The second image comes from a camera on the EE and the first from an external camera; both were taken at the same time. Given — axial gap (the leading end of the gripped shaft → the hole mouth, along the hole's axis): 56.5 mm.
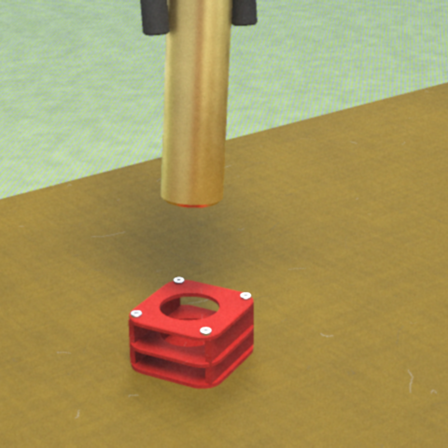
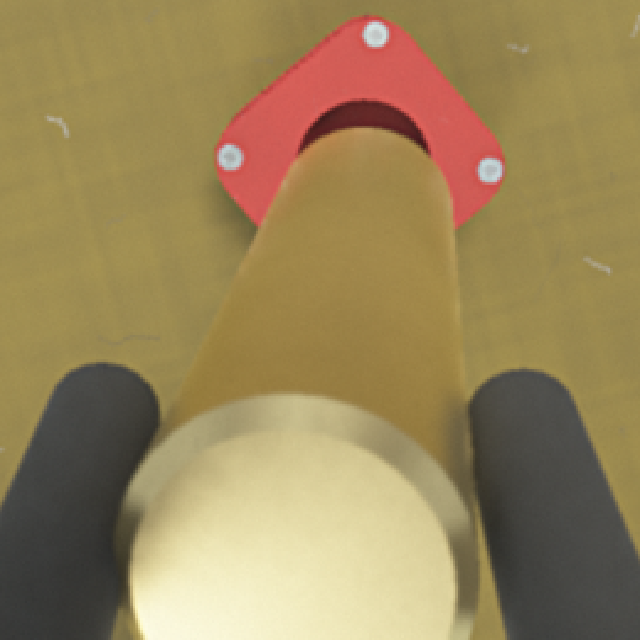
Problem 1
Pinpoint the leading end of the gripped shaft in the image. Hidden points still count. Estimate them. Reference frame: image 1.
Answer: (191, 200)
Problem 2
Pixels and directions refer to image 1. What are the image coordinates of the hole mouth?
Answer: (189, 306)
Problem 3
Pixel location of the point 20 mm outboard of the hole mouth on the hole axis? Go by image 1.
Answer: (188, 269)
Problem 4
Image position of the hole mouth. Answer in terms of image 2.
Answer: (364, 167)
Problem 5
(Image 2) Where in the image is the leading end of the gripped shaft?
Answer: (365, 210)
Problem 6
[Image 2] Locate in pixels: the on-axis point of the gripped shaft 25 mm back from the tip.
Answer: (356, 255)
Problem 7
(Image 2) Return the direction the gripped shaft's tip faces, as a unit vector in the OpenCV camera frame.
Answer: [0.09, -0.13, 0.99]
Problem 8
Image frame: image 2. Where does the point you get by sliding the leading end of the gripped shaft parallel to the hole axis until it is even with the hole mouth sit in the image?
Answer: (355, 161)
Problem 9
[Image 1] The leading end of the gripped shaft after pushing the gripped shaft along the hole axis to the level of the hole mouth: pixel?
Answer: (194, 306)
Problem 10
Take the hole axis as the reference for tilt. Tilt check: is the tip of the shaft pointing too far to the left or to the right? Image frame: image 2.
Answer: right
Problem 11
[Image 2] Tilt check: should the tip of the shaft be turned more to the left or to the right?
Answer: left
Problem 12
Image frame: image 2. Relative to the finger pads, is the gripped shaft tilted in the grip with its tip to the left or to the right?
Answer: Right
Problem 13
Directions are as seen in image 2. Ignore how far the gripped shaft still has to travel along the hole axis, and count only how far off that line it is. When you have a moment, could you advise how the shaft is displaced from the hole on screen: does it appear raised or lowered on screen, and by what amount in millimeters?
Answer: Raised, 1 mm
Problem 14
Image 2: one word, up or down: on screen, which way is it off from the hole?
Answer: up
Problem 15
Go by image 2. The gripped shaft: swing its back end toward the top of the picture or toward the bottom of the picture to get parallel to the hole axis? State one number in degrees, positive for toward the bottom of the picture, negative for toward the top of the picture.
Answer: -5
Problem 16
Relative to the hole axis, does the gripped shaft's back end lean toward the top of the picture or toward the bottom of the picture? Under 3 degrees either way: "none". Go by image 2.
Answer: Down
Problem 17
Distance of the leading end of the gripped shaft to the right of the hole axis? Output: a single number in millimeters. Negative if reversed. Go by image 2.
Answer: -2
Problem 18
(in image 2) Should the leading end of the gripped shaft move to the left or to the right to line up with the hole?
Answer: Right
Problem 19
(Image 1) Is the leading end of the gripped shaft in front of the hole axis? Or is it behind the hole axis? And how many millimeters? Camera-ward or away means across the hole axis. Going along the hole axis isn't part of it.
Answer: 0 mm
